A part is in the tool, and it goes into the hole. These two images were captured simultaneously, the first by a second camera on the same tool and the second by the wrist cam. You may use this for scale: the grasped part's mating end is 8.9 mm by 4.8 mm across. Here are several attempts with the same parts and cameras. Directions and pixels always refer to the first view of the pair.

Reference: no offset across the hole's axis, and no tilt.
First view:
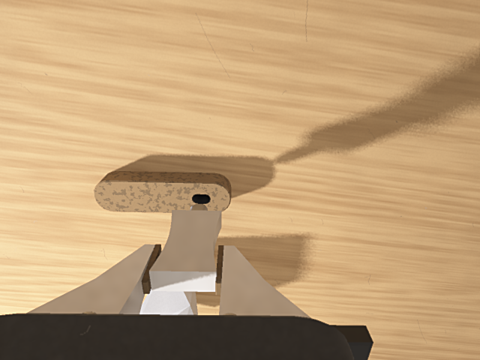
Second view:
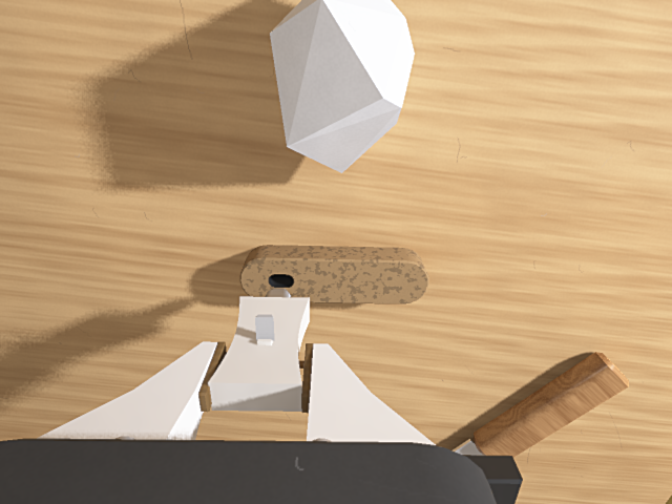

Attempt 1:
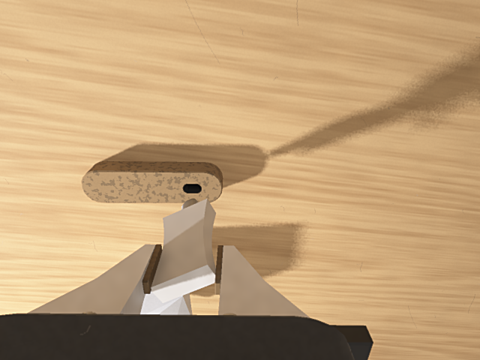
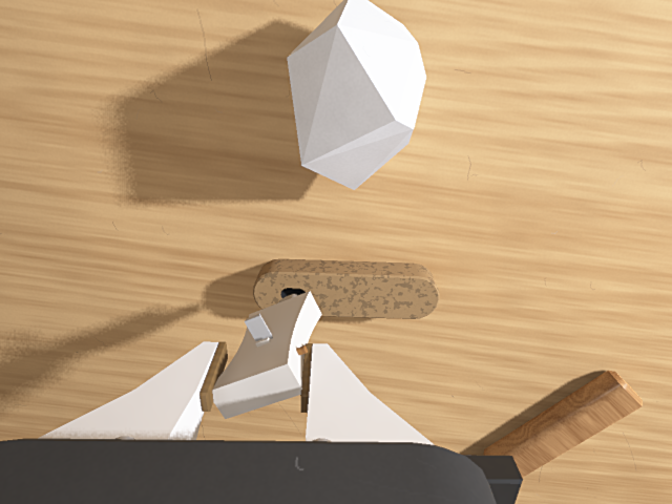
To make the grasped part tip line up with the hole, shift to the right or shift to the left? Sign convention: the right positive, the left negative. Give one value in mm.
-1
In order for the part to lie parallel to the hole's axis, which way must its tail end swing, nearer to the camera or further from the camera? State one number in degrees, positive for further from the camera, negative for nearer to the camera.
-3
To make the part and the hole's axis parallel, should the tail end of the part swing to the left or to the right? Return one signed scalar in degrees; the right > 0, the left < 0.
-4

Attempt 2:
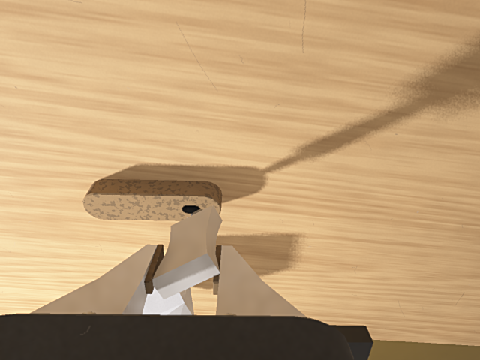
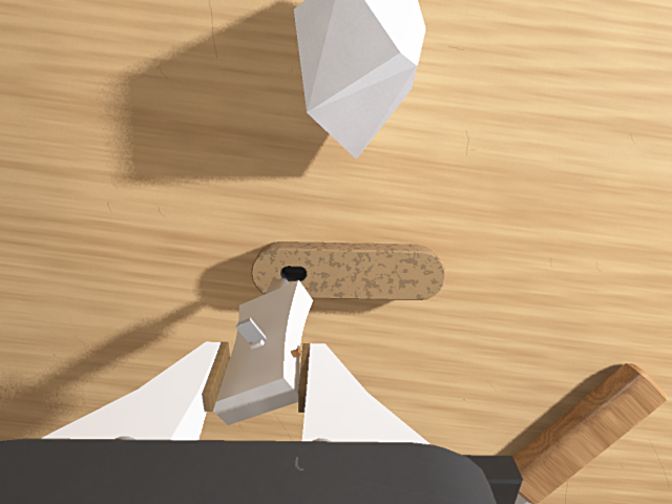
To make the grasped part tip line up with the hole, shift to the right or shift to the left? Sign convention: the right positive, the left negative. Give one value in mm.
-4
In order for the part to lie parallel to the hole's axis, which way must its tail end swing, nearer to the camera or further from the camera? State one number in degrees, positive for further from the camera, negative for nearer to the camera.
18
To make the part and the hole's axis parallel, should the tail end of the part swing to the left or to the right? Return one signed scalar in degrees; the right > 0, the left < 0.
2

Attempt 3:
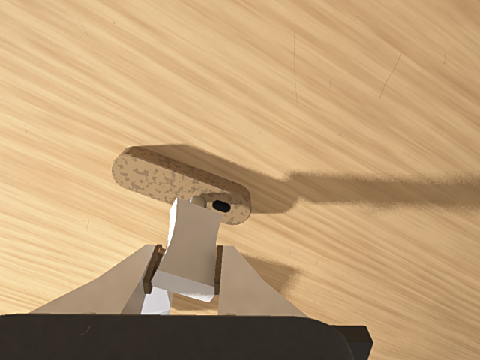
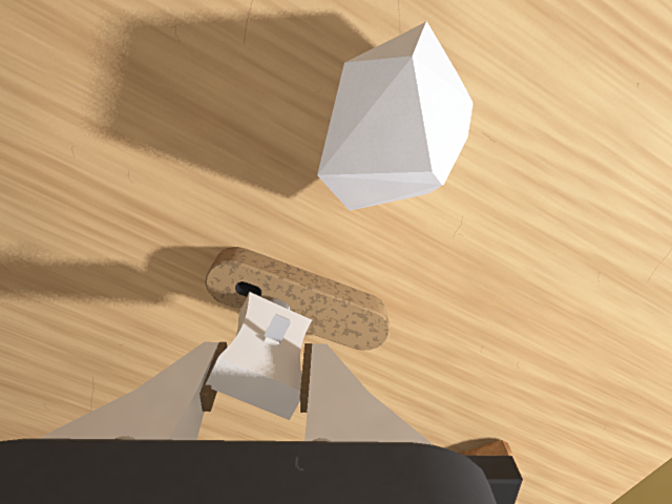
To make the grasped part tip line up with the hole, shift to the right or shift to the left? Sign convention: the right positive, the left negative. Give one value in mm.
12
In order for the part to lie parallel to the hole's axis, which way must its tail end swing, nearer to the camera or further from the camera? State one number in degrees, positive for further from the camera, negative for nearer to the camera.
-8
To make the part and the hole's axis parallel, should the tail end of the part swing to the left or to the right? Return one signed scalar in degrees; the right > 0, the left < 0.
-1
